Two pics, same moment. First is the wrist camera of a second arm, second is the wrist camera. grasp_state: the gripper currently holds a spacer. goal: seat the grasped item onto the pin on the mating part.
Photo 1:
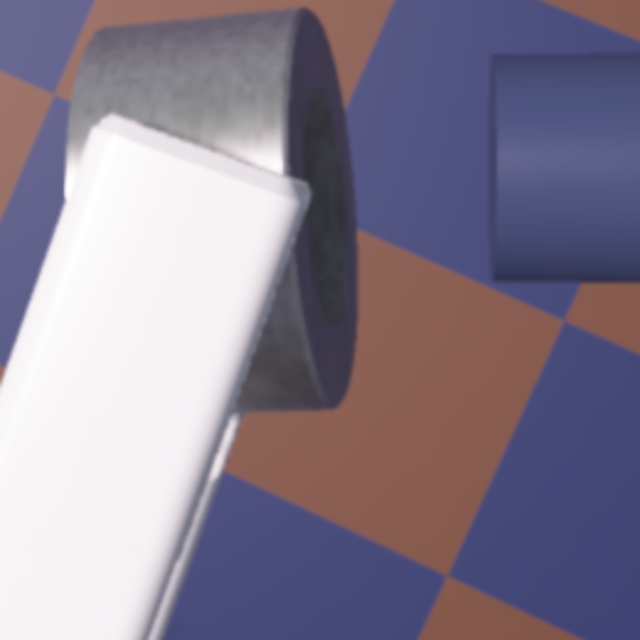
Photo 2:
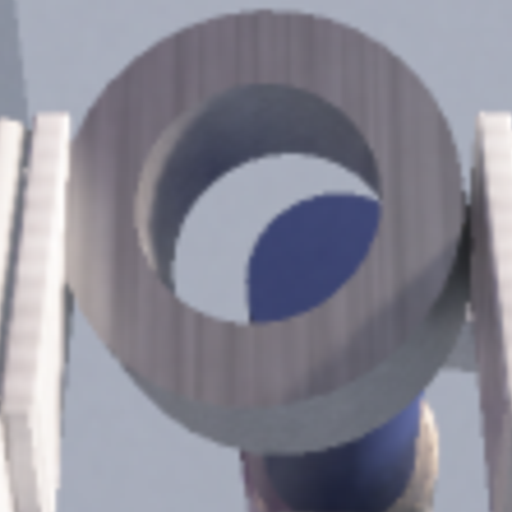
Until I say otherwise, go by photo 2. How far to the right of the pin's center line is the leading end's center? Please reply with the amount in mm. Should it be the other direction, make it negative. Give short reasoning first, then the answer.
Leading end at x=285, y=263, pin at x=340, y=281
Gap along the axis ≈ 10.0 mm
Pushed straight on, it lands at x=288, y=315
Its miss has a component of 52.4 px left
Scale that way ≈ 14.14 px/mm
Offset = 52.4 / 14.14 = 3.7 mm
=> -3.7

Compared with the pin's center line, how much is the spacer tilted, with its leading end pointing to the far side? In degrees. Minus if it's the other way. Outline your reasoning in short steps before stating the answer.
Leading end at x=285, y=263
10 mm back along its center line: x=264, y=215
If it were straight, that would be at x=282, y=204
The difference has a component of 10.7 px to the near side
At about 15.14 px/mm, that's 10.7 / 15.14 = 0.7 mm
Its back end leans asin(0.7 / 10) = 4° that way, so its leading end points to the far side
=> 4

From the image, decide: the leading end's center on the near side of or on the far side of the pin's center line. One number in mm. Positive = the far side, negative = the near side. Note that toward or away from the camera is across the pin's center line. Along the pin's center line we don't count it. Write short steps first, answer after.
Photo 2: leading end at x=285, y=263, pin at x=340, y=281
Photo 1: leading end at x=326, y=207, pin at x=492, y=168
Let g be the gap along the axis, d the offset away from photo 2's camera, and s the offset to the right in photo 2
s ≈ -3.7 mm
In photo 2 it looks 1.2 mm out along the axis: 0.35 g + 0.94 d + 0.03 s = 1.2
In photo 1 it looks 10.1 mm out along the axis: 1.0 g - 0.04 s = 10.1
Solving: g = 10.0 mm, d = -2.3 mm
=> -2.3

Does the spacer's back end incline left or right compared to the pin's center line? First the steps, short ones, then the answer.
Leading end at x=285, y=263
10 mm back along its center line: x=264, y=215
If it were straight, that would be at x=282, y=204
The difference has a component of 17.7 px left
At about 16.08 px/mm, that's 17.7 / 16.08 = 1.1 mm
Its back end leans asin(1.1 / 10) = 6° that way, so its leading end points right
=> left

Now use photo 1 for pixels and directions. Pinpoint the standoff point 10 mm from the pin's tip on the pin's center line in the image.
x=322, y=168

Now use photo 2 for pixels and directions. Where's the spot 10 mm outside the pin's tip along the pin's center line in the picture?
x=340, y=227

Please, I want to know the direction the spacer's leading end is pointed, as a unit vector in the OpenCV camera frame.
[0.14, 0.44, 0.89]

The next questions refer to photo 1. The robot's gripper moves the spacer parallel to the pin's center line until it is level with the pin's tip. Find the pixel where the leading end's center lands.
x=490, y=207

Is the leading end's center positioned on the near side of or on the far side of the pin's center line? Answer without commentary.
far side

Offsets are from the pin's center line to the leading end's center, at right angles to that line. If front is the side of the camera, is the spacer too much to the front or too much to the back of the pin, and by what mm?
Too much to the back, 3.7 mm.

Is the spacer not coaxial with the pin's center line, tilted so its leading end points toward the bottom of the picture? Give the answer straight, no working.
no

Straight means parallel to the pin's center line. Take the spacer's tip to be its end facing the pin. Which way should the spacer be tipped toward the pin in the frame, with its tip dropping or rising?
dropping
